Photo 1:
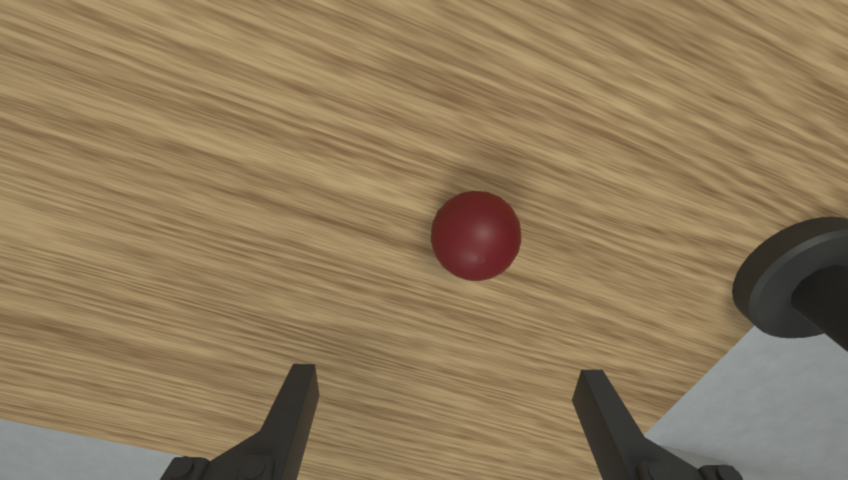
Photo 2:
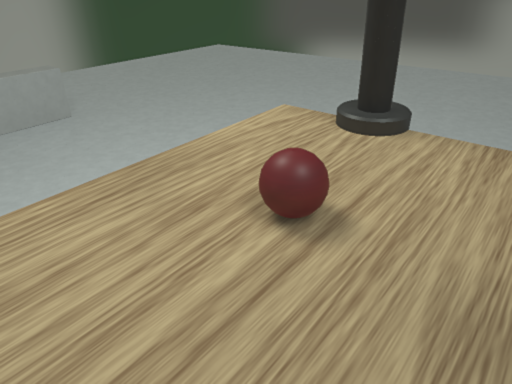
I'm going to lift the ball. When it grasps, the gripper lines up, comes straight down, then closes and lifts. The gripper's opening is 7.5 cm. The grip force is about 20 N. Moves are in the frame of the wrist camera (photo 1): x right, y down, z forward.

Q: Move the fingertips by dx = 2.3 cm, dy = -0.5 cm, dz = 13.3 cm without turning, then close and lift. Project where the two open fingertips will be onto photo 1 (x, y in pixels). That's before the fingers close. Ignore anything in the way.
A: (410, 297) and (531, 300)

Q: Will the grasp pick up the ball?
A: No
